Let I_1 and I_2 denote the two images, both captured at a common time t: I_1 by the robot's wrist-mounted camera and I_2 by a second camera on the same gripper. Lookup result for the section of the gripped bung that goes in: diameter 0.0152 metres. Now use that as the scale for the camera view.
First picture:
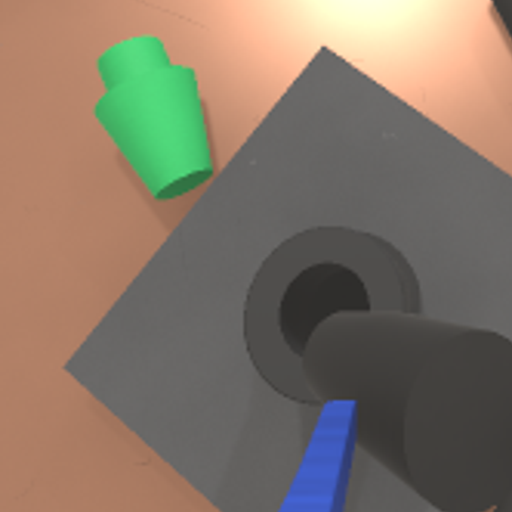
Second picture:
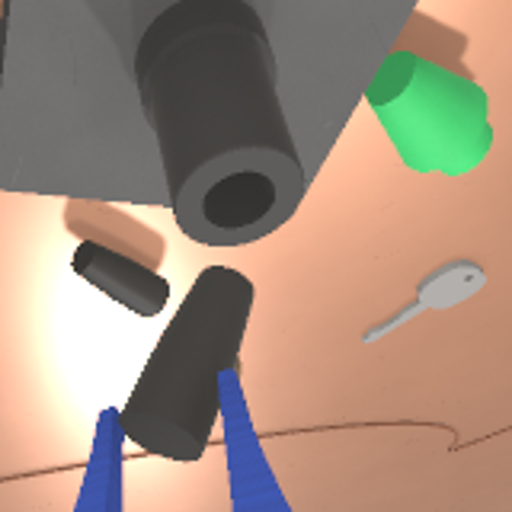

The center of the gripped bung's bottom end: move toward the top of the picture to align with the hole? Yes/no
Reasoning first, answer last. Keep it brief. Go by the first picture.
Tip at (342,356), hole at (324,311)
Gap along the axis ≈ 24.5 mm
Pushed straight in, it lands at (359,345)
Its miss has a component of 34.6 px toward the bottom of the picture
Scale that way ≈ 6.5 px/mm
Offset = 34.6 / 6.5 = 5.3 mm
Answer: Yes
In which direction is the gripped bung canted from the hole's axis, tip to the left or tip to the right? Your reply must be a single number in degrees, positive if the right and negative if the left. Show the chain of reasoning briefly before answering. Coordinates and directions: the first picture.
Tip at (342,356)
30 mm back along its center line: (451,408)
If it were straight, that would be at (306,378)
The difference has a component of 143.6 px to the right
At about 9.67 px/mm, that's 143.6 / 9.67 = 14.9 mm
Its rear end leans asin(14.9 / 30) = 30° that way, so its tip points to the left
Answer: -30
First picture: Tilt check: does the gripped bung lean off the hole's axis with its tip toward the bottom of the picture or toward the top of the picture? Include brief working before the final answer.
Tip at (342,356)
30 mm back along its center line: (451,408)
If it were straight, that would be at (306,378)
The difference has a component of 35.1 px toward the bottom of the picture
At about 11.2 px/mm, that's 35.1 / 11.2 = 3.1 mm
Its rear end leans asin(3.1 / 30) = 6° that way, so its tip points toward the top of the picture
Answer: Up
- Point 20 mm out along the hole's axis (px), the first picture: (305,313)
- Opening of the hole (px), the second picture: (239,201)
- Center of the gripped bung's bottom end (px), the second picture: (226,286)
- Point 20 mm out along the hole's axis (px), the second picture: (258,274)
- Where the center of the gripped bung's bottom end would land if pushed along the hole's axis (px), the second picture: (204,194)
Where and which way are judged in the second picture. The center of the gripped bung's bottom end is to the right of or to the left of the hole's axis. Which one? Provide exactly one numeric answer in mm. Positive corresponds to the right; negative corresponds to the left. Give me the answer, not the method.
-6.6
